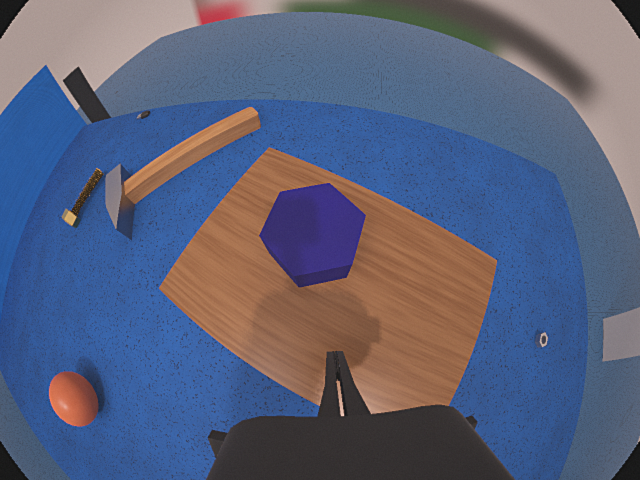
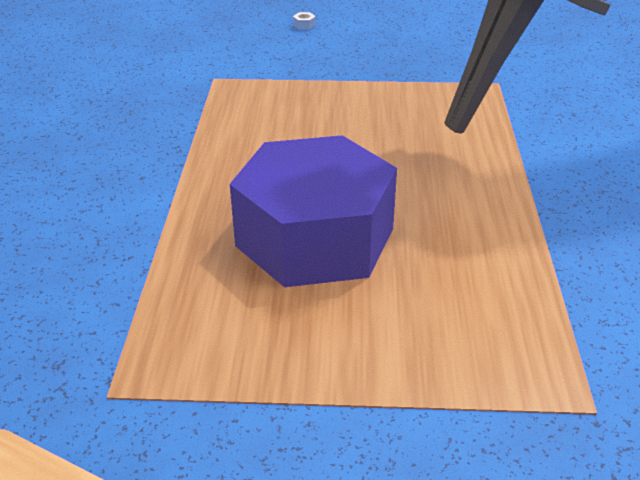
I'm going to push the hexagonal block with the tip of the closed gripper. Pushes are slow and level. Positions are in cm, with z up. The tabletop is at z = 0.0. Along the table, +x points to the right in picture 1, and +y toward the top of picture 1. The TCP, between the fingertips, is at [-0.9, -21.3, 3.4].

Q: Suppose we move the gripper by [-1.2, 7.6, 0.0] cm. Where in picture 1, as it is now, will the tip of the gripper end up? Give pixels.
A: [317, 254]

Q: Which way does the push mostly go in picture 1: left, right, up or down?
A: up

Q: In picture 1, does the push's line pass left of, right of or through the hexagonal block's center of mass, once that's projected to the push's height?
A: Through it

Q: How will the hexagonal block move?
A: It slides along with almost no turn.

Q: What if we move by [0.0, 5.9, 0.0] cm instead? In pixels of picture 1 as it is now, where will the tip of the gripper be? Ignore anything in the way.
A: [333, 275]

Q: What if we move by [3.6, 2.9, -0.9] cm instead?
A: [379, 315]
